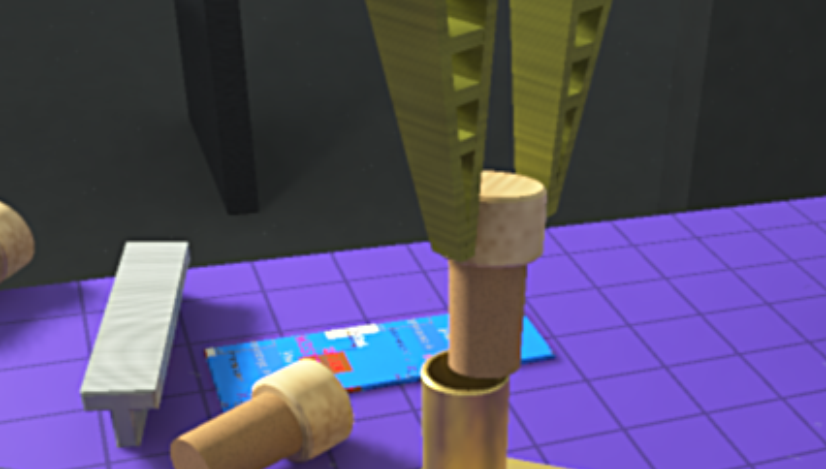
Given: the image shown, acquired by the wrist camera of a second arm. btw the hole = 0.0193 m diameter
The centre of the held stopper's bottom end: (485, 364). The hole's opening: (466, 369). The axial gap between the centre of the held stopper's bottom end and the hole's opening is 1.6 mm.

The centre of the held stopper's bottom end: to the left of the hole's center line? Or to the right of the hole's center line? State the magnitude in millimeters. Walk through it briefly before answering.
Bottom at (485, 364), hole at (466, 369)
Gap along the axis ≈ 1.6 mm
Pushed straight in, it lands at (484, 369)
Its miss has a component of 18.6 px to the right
Scale that way ≈ 4.06 px/mm
Offset = 18.6 / 4.06 = 4.6 mm
Final answer: 4.6 mm right
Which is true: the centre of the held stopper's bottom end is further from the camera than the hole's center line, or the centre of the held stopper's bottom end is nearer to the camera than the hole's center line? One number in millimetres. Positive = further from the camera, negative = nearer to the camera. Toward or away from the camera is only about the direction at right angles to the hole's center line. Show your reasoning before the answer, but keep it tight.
Bottom at (485, 364), hole at (466, 369)
Gap along the axis ≈ 1.6 mm
Pushed straight in, it lands at (484, 369)
Its miss has a component of 0.1 px further from the camera
Scale that way ≈ 2.16 px/mm
Offset = 0.1 / 2.16 = 0.0 mm
Final answer: 0.0
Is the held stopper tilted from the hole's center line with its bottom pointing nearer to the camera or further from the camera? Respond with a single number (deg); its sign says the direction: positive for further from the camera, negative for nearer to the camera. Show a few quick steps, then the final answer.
If it were straight, the held stopper would be seen about 58° from end-on
It's seen about 68° from end-on
Its top leans 68 - 58 = 10° further from the camera, so its bottom points nearer to the camera
Final answer: -10
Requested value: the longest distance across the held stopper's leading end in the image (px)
71
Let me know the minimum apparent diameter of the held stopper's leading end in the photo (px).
27
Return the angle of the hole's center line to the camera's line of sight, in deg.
58
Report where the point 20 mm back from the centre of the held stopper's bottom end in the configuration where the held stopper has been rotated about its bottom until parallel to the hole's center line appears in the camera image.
(486, 293)
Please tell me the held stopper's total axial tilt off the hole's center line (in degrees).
10
